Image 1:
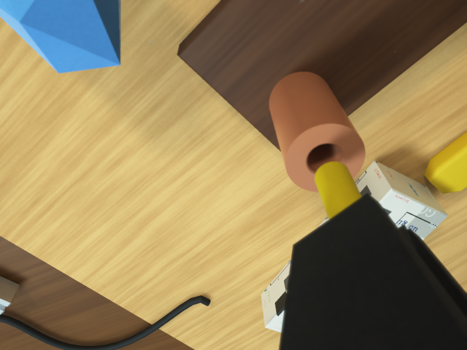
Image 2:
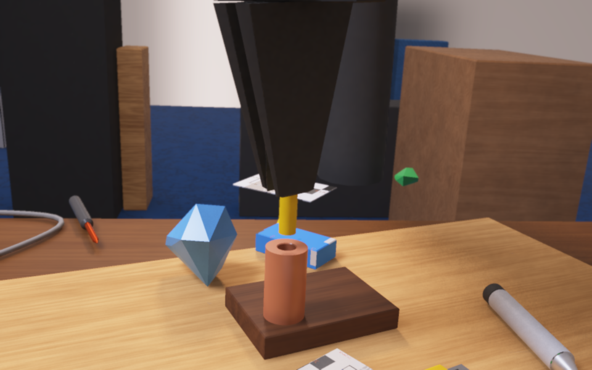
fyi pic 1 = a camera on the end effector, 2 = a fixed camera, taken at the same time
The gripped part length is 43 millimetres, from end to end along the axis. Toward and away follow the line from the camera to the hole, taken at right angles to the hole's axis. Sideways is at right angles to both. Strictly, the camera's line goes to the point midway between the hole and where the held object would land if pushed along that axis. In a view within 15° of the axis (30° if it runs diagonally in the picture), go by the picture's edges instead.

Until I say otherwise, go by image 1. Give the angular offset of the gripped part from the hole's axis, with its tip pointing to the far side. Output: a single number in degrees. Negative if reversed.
0
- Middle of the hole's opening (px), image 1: (325, 159)
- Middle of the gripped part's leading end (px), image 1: (331, 176)
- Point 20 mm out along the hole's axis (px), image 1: (345, 206)
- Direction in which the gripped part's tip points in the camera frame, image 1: [-0.04, -0.55, 0.83]
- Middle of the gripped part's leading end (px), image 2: (287, 232)
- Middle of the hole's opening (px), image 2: (286, 246)
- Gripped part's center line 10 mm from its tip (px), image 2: (288, 213)
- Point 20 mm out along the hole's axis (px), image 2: (288, 208)
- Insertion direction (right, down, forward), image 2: [-0.05, 0.96, 0.29]
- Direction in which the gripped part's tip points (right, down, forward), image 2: [-0.05, 0.96, 0.29]
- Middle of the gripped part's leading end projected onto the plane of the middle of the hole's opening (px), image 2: (286, 246)
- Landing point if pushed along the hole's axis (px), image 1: (324, 160)
